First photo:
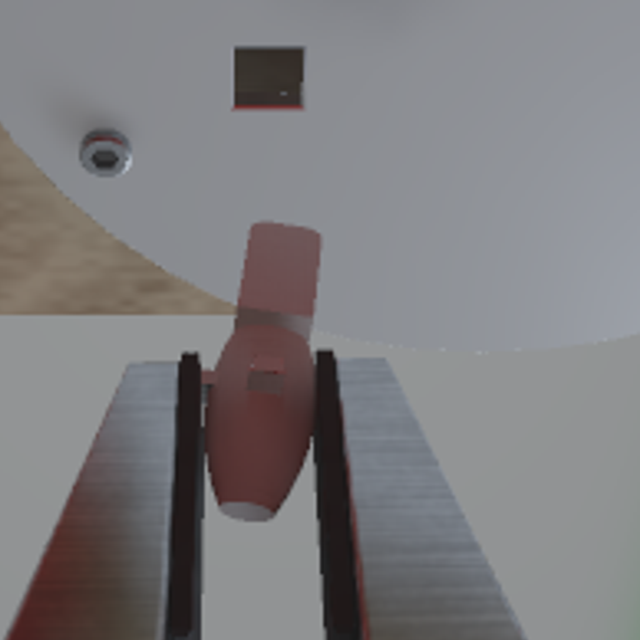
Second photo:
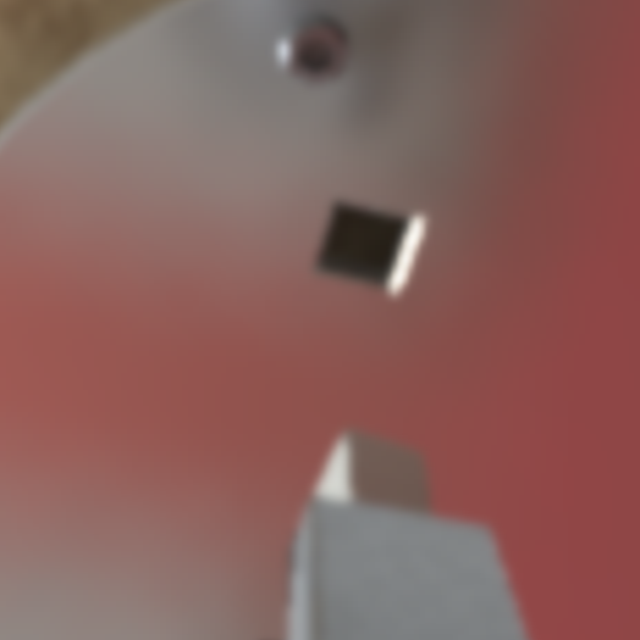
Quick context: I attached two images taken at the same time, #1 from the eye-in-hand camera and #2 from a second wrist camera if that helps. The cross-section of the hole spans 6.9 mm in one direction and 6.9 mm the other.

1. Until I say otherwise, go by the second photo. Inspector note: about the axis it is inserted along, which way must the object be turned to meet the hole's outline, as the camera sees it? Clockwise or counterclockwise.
counterclockwise
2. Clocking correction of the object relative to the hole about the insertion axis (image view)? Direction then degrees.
CCW 6 deg
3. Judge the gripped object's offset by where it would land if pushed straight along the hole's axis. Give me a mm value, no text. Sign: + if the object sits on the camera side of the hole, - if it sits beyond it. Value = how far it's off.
-0.8
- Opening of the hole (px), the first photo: (268, 78)
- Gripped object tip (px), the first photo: (284, 242)
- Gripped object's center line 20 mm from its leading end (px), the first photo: (261, 408)
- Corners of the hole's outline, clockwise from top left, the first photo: (234, 49), (303, 49), (302, 106), (234, 106)
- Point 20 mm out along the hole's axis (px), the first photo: (273, 197)
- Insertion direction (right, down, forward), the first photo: [-0.02, -0.59, 0.81]
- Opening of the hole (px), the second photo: (365, 247)
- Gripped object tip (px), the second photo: (367, 458)
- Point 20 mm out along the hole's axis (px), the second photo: (370, 394)
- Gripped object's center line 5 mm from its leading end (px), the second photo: (371, 498)
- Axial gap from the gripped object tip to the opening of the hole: 26.4 mm
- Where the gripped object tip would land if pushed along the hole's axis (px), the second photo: (362, 254)
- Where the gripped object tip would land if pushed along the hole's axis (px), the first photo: (277, 78)
